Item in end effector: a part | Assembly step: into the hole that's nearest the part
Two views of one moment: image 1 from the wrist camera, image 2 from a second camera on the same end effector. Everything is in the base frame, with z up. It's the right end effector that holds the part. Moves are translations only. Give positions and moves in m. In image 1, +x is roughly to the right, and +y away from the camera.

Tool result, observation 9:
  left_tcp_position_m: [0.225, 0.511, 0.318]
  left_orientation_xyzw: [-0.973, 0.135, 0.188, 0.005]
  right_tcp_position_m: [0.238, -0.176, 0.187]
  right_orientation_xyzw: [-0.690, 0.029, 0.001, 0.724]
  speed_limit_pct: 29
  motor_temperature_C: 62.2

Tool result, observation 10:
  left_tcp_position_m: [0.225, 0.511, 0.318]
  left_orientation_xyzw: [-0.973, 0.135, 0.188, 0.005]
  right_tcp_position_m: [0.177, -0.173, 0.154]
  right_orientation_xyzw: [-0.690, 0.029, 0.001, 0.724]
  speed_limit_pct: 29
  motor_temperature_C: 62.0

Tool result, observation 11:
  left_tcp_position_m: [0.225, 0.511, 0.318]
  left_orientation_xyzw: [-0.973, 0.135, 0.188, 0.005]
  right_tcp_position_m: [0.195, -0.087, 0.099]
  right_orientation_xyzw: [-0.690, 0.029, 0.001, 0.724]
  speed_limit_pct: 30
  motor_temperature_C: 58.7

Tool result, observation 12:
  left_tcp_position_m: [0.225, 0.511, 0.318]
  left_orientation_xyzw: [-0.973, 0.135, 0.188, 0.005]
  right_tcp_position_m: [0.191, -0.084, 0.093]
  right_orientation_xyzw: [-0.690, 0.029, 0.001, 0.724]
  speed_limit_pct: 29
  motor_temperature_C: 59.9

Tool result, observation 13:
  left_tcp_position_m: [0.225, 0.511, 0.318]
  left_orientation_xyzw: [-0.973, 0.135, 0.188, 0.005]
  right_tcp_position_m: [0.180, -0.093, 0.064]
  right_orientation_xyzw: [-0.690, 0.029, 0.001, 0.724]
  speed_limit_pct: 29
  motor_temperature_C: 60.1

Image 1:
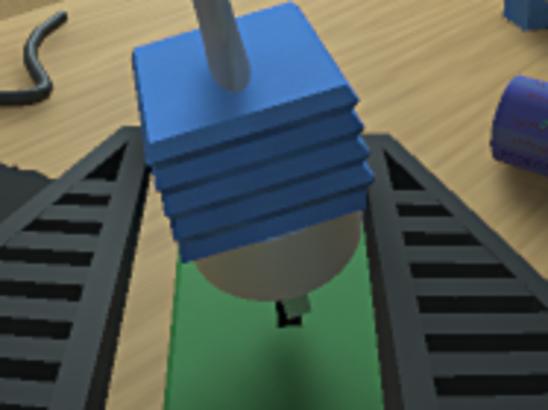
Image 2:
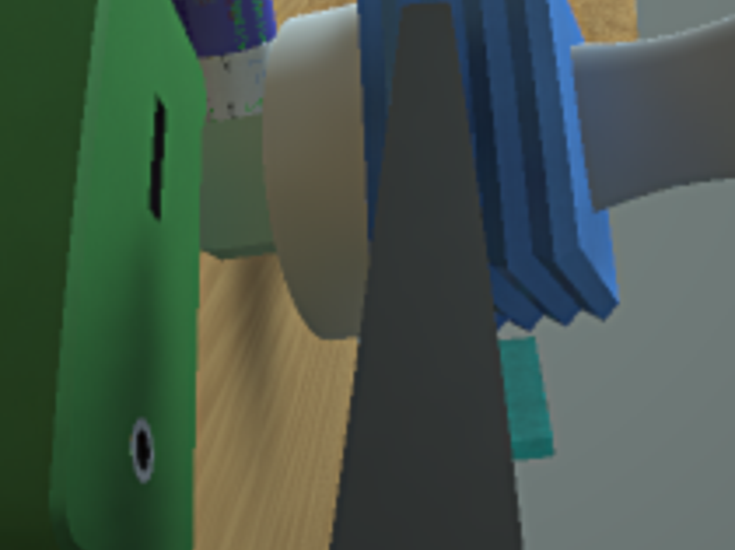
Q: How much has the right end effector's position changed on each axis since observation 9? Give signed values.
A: [-0.058, 0.083, -0.123]
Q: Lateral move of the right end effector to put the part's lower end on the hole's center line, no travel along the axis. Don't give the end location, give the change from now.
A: [0.000, 0.005, 0.000]
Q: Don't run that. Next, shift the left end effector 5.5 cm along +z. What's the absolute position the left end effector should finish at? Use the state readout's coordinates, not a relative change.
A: [0.225, 0.511, 0.373]
